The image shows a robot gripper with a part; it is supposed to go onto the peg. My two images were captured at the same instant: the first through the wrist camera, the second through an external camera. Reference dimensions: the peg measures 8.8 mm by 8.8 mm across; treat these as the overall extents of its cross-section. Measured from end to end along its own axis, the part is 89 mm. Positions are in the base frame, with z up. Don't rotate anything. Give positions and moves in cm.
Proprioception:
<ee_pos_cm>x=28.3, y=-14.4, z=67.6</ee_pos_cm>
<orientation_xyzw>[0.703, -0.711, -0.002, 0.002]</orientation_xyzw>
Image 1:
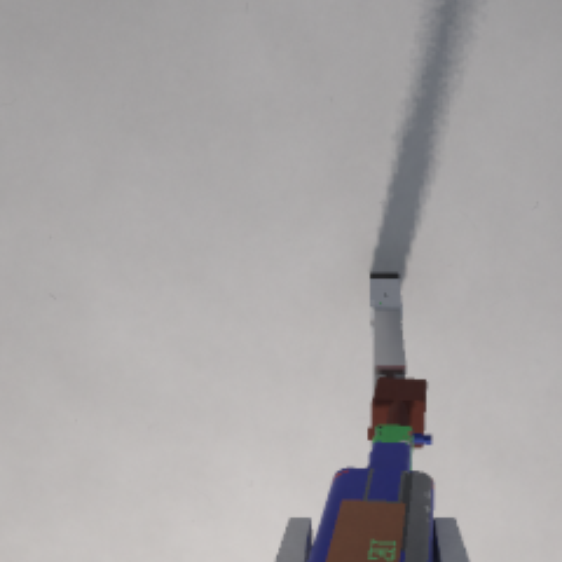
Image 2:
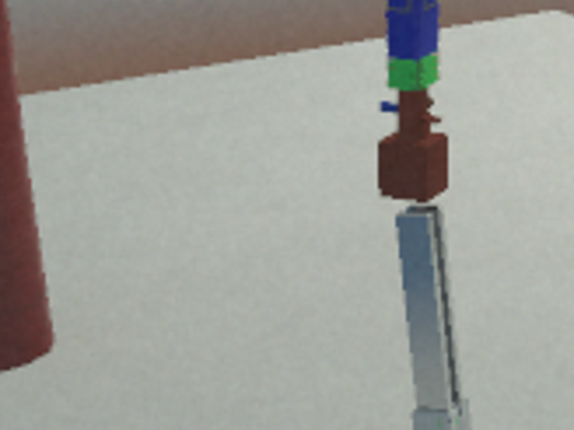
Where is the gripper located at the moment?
x=28.3, y=-14.4, z=67.6
